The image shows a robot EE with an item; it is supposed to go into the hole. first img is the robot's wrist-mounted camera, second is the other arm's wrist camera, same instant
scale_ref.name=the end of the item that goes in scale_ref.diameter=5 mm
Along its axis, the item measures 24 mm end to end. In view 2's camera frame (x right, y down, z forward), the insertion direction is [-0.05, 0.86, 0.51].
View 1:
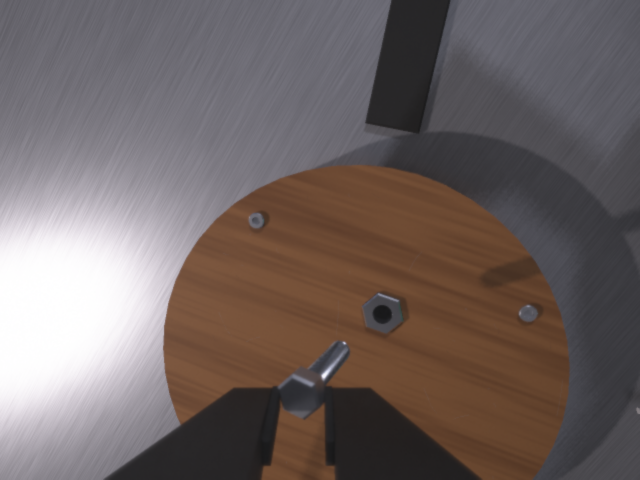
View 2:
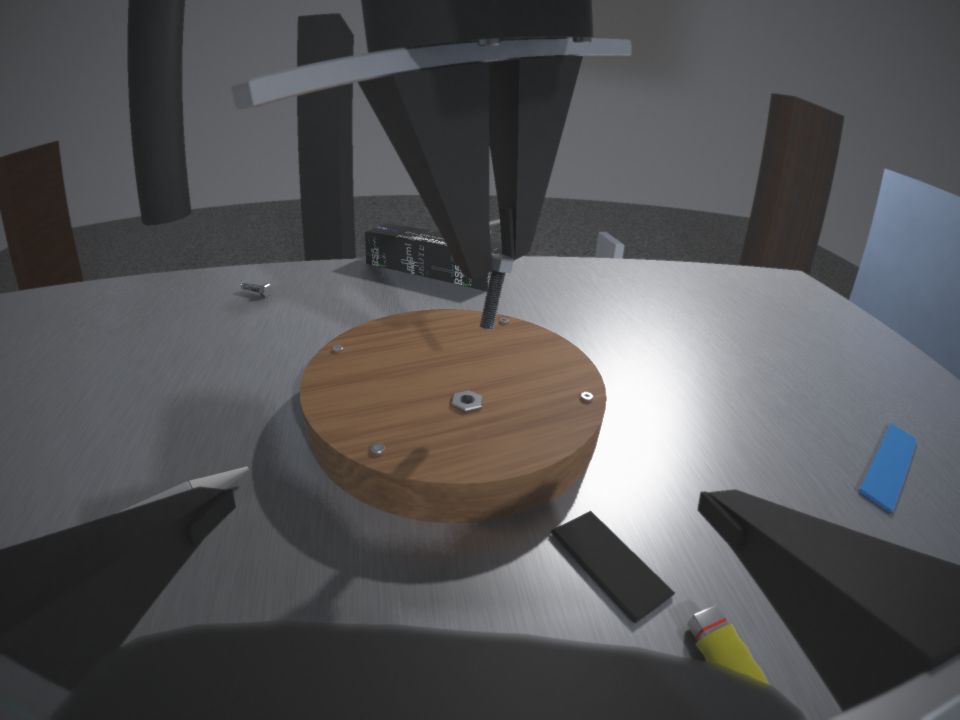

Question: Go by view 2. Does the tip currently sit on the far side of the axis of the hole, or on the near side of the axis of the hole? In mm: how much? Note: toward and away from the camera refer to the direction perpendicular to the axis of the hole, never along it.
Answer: 7 mm to the far side

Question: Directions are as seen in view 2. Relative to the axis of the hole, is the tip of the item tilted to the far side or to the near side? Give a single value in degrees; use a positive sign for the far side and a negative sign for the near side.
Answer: -8

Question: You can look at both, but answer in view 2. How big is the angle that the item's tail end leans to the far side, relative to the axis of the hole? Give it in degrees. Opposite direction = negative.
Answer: 8

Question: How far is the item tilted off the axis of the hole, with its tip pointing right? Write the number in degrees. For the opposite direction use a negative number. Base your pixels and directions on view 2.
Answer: -8

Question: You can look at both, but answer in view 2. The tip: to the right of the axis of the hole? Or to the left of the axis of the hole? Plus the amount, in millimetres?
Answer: 5 mm right

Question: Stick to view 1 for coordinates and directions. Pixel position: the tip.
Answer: (340, 350)

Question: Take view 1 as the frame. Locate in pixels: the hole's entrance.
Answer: (382, 314)

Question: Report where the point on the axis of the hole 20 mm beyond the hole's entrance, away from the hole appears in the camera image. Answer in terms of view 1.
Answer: (377, 340)

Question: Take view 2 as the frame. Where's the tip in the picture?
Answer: (486, 327)

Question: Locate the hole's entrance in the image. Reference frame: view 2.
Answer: (467, 399)

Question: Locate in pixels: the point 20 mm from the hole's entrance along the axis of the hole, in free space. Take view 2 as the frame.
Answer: (469, 349)

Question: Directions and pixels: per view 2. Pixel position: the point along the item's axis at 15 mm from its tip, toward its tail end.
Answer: (495, 284)

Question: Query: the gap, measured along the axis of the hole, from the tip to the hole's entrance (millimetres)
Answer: 25

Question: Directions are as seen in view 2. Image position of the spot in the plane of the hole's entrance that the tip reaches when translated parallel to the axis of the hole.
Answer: (482, 389)

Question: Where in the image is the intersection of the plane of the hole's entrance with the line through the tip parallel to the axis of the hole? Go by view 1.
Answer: (352, 316)

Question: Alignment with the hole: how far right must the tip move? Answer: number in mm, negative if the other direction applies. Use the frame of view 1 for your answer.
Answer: 8

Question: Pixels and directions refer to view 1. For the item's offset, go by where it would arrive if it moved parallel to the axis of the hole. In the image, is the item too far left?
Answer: Yes

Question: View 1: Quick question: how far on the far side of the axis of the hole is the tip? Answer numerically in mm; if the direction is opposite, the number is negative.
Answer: 3
